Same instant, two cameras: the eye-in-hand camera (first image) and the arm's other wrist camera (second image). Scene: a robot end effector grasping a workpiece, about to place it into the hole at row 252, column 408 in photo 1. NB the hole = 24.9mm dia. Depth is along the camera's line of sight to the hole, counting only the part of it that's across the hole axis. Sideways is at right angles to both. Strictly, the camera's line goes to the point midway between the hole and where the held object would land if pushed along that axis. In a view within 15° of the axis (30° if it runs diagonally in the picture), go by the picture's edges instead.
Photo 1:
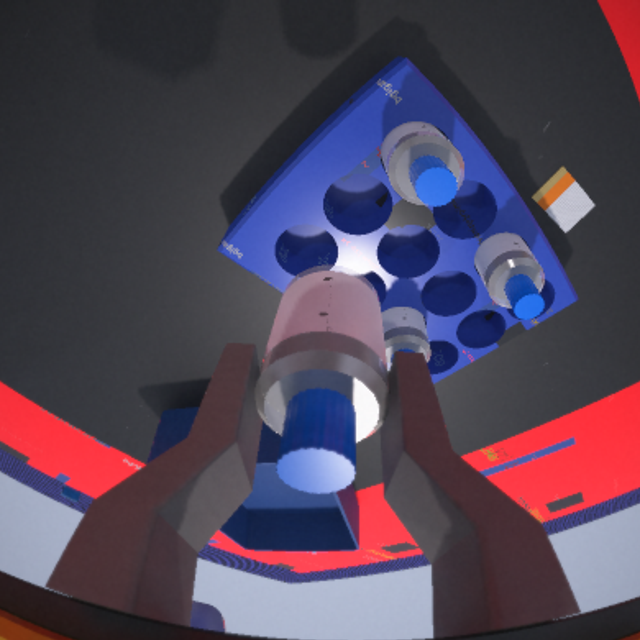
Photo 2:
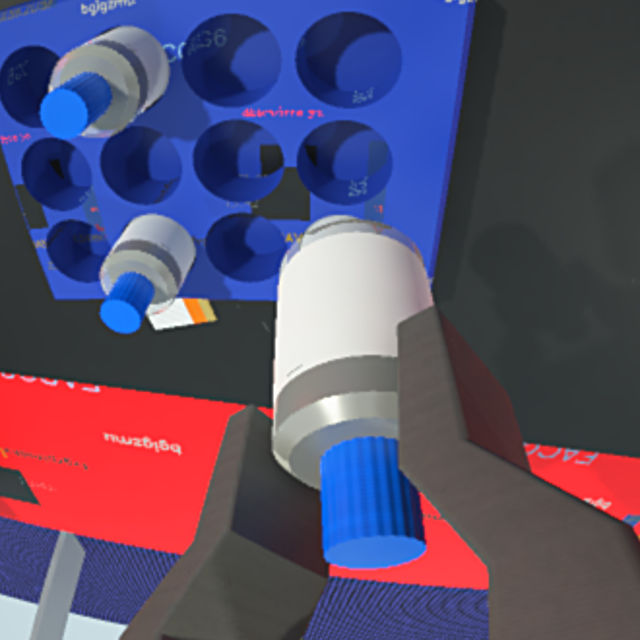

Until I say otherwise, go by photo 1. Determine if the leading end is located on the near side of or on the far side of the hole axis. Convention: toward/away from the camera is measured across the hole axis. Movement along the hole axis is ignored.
near side
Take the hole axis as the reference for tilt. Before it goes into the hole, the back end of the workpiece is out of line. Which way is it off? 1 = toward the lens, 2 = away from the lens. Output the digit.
1
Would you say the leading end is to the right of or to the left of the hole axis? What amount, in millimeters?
left, 25 mm
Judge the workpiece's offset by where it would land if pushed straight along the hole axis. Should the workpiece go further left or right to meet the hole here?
right
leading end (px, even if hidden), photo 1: (330, 305)
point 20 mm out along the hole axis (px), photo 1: (416, 281)
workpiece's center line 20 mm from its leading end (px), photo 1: (326, 357)
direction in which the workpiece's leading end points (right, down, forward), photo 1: [0.05, -0.69, 0.72]
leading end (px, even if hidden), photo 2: (351, 270)
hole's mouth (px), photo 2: (237, 162)
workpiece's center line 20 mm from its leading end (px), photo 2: (359, 364)
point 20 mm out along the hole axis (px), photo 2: (218, 197)
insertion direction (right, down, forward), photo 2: [0.03, -0.78, 0.62]
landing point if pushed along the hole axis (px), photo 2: (365, 141)
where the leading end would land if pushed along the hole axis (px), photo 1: (334, 208)
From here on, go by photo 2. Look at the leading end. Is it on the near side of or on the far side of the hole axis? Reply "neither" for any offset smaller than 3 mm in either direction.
near side
